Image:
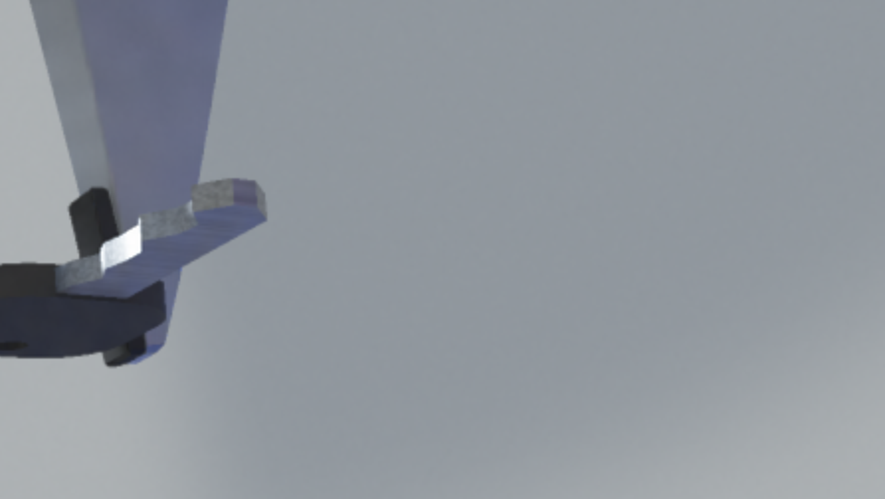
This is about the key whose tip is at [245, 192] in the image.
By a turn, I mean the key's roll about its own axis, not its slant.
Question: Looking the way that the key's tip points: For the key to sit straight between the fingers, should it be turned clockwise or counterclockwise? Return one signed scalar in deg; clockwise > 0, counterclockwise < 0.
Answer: +9
